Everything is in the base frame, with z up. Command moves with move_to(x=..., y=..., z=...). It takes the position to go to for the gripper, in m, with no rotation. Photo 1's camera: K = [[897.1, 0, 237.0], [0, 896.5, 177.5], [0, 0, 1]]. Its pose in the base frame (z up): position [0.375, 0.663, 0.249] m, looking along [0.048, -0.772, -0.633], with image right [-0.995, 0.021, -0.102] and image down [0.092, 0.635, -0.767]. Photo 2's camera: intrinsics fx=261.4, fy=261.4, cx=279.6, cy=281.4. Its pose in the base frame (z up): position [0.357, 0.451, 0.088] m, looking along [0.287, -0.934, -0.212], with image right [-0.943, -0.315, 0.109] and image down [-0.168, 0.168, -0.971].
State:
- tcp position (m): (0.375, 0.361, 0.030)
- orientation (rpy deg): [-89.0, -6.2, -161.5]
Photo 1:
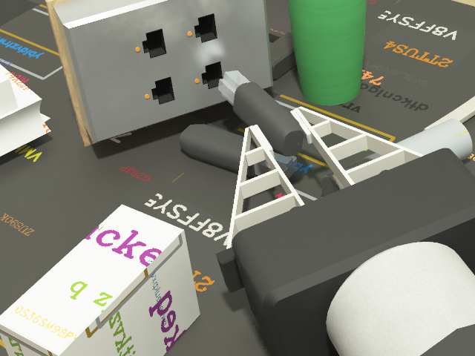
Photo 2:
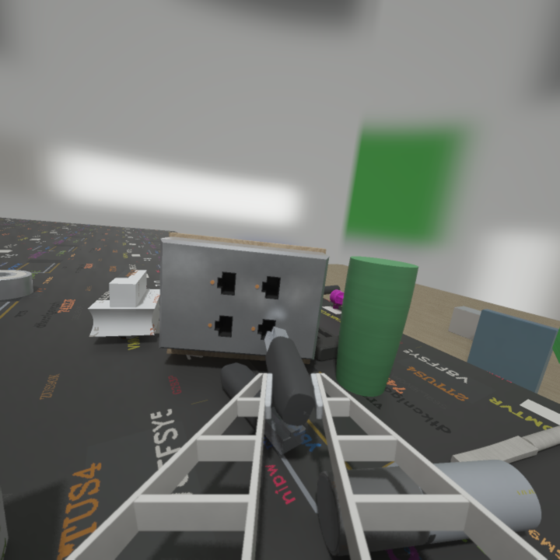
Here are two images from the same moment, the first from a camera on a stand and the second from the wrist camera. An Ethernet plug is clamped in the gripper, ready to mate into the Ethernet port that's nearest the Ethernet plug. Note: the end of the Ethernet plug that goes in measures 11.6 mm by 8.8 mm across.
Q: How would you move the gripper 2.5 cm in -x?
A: move_to(x=0.350, y=0.361, z=0.030)
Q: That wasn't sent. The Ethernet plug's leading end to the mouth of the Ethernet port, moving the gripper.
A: move_to(x=0.382, y=0.355, z=0.031)
